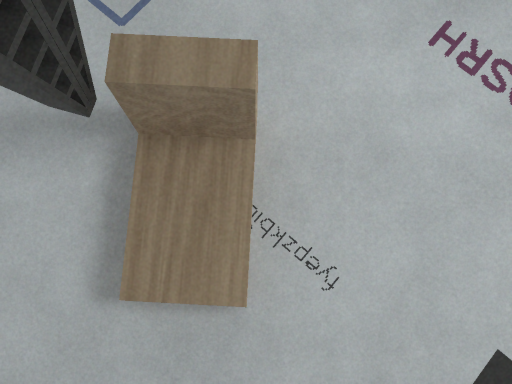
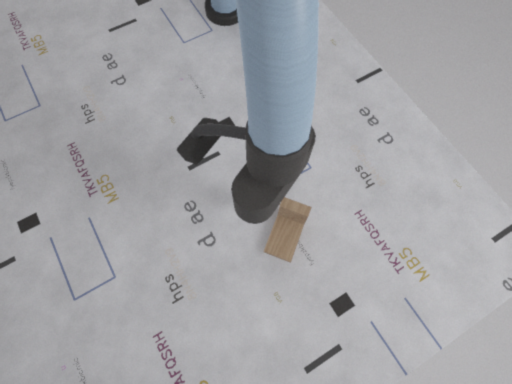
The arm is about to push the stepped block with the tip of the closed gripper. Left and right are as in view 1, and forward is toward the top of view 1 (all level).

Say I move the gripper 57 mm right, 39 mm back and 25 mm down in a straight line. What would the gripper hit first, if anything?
The stepped block
